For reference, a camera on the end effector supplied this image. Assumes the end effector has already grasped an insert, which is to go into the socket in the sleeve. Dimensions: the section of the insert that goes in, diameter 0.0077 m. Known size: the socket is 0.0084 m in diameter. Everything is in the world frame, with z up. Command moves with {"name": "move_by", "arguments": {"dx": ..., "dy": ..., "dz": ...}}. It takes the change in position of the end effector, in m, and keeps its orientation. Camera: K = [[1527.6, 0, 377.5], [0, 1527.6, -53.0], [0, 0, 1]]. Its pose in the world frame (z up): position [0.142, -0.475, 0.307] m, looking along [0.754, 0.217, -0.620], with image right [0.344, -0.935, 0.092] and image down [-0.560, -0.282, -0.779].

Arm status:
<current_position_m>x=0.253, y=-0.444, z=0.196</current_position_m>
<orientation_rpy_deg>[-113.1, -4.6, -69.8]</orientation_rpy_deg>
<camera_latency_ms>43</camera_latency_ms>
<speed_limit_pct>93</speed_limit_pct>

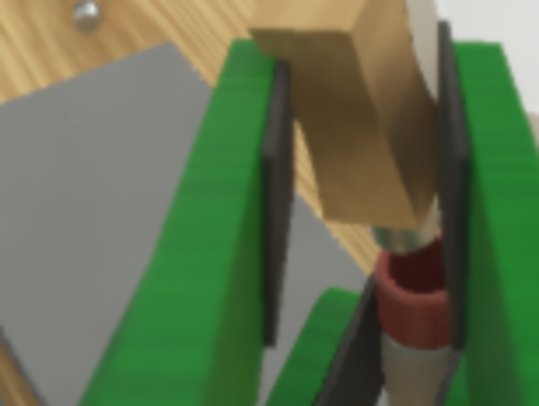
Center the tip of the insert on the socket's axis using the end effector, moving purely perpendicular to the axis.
{"name": "move_by", "arguments": {"dx": 0.003, "dy": 0.000, "dz": 0.000}}
